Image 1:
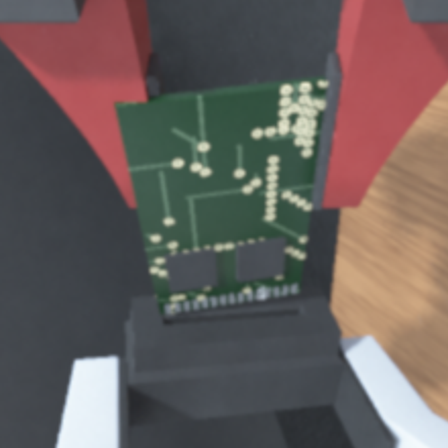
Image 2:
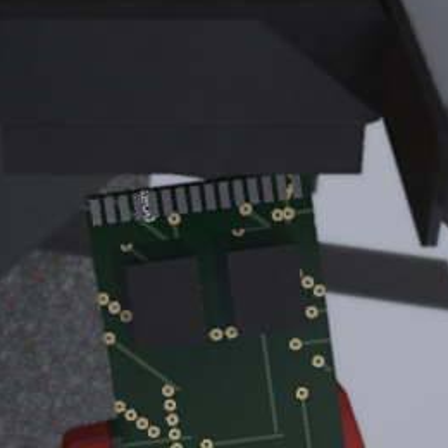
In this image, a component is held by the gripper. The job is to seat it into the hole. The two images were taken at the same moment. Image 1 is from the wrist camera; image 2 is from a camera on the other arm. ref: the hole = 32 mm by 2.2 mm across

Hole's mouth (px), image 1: (235, 314)
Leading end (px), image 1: (230, 301)
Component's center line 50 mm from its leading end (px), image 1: (224, 135)
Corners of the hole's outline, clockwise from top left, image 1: (165, 316), (300, 306), (302, 312), (166, 322)
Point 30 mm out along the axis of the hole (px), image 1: (245, 202)
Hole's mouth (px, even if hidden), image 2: (182, 143)
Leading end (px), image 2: (195, 181)
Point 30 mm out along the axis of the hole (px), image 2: (182, 319)
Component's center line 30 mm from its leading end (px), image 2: (225, 388)
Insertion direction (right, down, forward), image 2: [0.00, -0.92, -0.39]
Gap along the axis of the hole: 5.3 mm
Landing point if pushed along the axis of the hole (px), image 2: (196, 148)
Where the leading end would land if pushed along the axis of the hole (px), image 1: (228, 319)
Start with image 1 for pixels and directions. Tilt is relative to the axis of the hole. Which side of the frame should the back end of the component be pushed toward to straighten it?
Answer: Right
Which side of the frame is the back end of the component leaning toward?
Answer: Left
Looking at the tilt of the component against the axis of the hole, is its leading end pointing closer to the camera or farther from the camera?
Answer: Farther
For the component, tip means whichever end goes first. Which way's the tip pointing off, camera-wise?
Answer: Away from the camera.
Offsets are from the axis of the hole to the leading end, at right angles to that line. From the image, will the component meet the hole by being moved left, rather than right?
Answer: No
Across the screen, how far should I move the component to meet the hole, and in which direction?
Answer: 1.4 mm to the right
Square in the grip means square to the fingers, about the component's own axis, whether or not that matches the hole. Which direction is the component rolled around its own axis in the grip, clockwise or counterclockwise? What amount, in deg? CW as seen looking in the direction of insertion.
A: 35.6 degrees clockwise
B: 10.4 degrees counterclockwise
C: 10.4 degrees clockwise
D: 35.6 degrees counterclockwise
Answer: B
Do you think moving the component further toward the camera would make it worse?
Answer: Yes
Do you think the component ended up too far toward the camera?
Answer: Yes
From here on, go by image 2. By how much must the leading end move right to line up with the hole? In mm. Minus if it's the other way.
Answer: -1.8
